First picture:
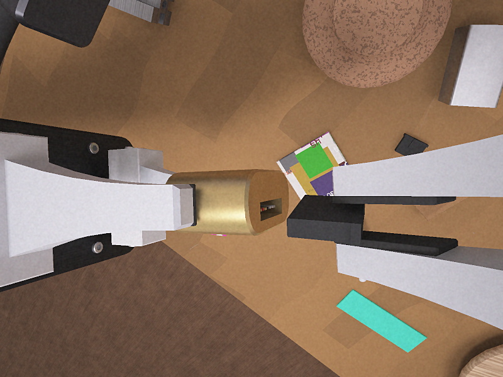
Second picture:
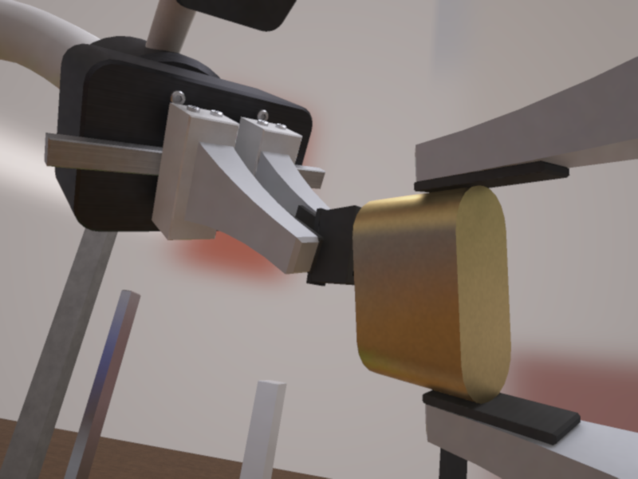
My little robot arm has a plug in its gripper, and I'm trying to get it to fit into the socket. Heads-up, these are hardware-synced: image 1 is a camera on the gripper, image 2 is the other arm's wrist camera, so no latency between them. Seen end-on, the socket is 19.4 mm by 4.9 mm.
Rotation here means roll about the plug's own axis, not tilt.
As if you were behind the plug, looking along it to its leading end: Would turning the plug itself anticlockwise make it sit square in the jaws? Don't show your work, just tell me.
no
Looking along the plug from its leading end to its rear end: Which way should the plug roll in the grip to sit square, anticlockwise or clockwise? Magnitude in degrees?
13° anticlockwise
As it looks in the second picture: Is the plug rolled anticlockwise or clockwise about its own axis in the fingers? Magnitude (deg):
13° clockwise
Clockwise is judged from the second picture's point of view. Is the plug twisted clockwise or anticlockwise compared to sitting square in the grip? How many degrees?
13° clockwise
